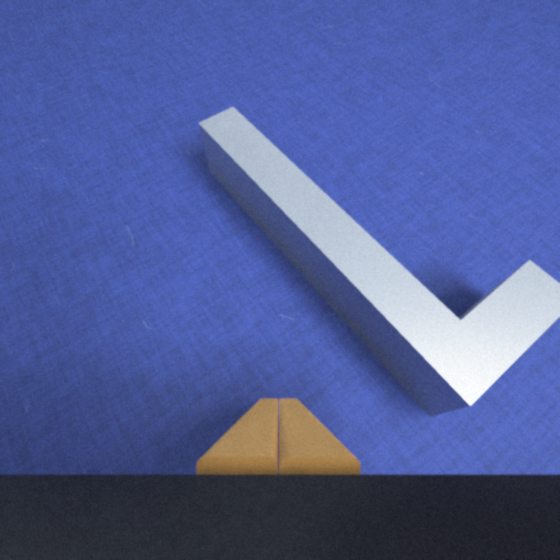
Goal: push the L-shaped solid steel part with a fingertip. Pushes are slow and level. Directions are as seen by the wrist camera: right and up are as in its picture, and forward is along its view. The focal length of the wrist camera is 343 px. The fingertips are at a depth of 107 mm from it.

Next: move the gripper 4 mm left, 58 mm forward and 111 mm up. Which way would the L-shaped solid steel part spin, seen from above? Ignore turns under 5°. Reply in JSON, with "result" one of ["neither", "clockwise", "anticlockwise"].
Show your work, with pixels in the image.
The push goes from (278, 413) to (270, 134).
In the image, it goes mostly up.
The center of mass is at (351, 257).
The push's line passes left of the center of mass.
Pushing up, left of the center of mass, turns it clockwise.
Answer: {"result": "clockwise"}
